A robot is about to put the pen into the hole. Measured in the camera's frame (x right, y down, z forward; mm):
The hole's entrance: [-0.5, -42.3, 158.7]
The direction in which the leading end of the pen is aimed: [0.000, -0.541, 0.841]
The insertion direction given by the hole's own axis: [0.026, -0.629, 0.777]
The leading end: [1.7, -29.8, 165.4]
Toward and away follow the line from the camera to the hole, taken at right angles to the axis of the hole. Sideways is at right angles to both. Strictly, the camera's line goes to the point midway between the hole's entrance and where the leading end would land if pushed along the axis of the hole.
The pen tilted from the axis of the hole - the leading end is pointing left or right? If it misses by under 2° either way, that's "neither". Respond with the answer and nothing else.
neither
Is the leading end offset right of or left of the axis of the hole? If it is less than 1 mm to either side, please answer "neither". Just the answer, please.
right
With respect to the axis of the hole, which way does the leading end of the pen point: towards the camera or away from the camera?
away
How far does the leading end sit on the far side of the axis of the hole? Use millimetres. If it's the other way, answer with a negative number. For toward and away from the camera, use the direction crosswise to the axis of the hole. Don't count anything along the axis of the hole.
14
